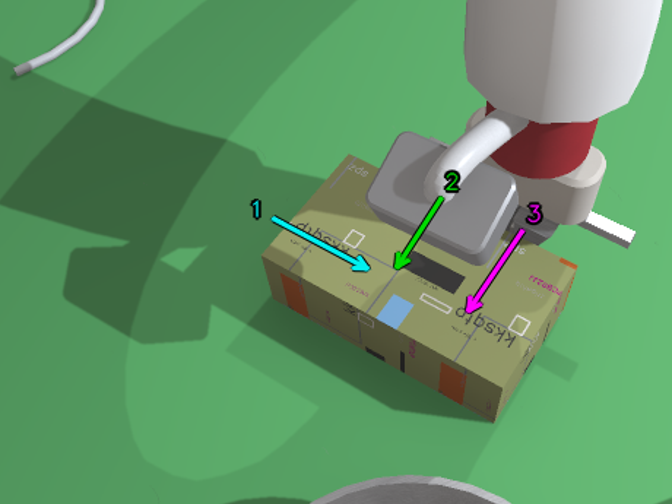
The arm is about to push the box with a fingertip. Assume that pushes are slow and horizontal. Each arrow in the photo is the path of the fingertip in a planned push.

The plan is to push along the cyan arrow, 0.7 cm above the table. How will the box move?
It slides along with almost no turn.
